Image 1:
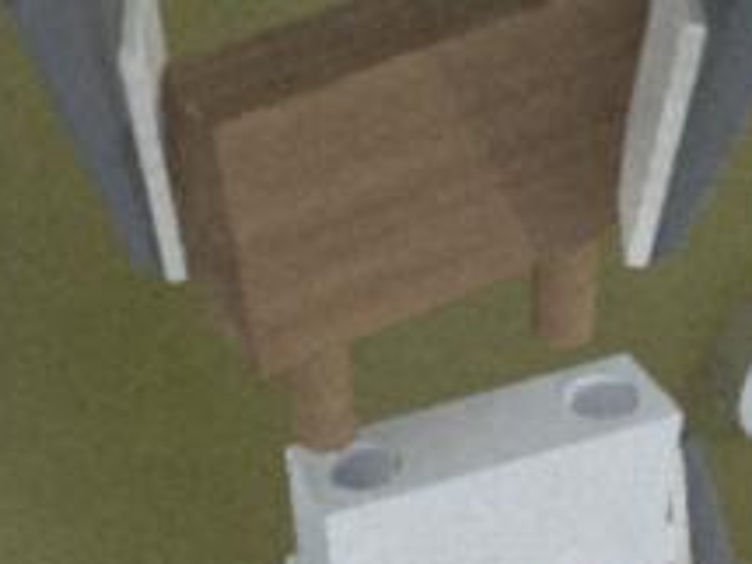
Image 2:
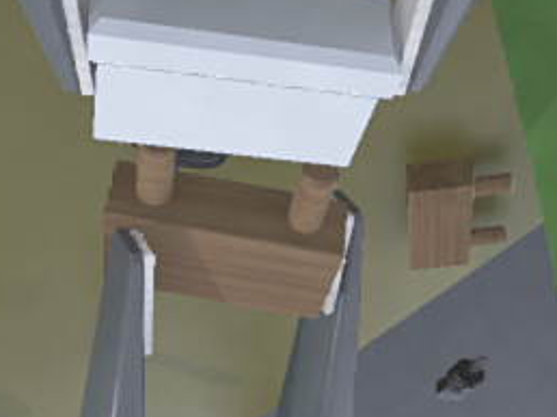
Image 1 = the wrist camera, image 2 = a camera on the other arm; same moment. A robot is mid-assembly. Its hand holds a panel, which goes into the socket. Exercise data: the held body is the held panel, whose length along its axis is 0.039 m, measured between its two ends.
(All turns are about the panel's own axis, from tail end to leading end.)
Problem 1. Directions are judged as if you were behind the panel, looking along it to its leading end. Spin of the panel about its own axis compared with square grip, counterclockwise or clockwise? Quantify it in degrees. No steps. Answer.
counterclockwise, 28 deg
